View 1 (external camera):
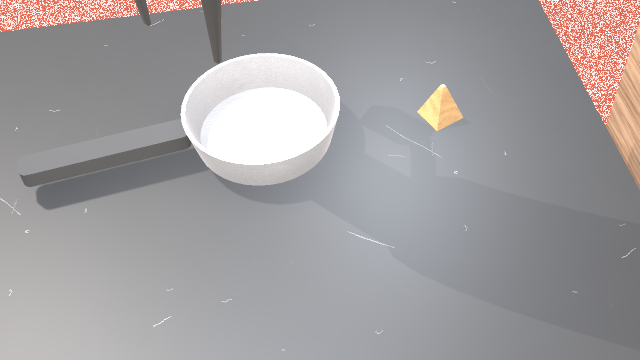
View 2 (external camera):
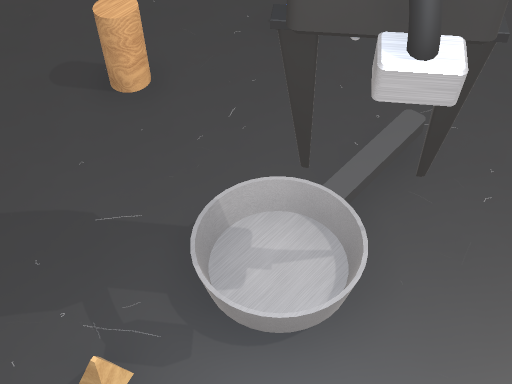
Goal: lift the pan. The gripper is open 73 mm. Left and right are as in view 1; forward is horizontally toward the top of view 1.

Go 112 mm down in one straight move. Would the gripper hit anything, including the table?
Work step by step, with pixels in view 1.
Path of the gripper's tip: (181, 42) to (203, 140)
Height above the table: 90 mm to -22 mm
After 87 mm, a finger hits the pan at (232, 141).
Answer: Yes.
